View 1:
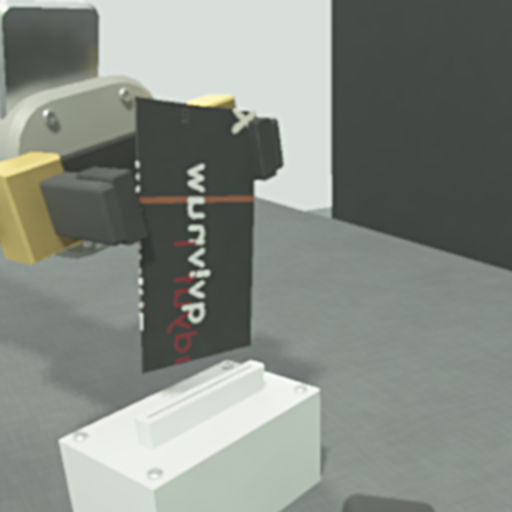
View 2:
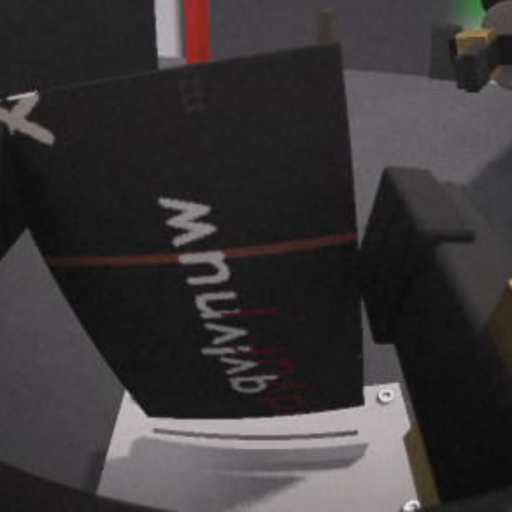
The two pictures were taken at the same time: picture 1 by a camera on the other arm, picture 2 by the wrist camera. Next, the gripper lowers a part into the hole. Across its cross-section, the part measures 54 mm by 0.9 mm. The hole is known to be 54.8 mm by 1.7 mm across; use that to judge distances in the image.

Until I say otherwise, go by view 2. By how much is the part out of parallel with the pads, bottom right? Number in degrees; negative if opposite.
17
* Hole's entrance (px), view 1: (203, 389)
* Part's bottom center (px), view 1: (200, 358)
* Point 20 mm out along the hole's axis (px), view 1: (199, 339)
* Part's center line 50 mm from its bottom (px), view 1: (201, 218)
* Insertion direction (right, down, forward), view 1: [0.04, 0.90, 0.43]
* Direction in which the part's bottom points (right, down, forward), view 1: [-0.04, 0.95, 0.31]
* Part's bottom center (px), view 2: (252, 417)
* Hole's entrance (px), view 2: (254, 437)
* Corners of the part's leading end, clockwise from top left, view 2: (153, 415), (358, 404), (358, 407), (153, 418)
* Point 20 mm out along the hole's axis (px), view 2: (250, 403)
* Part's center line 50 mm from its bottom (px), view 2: (195, 283)
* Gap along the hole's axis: 12.6 mm
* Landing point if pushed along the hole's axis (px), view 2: (254, 437)
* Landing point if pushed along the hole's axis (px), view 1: (203, 389)
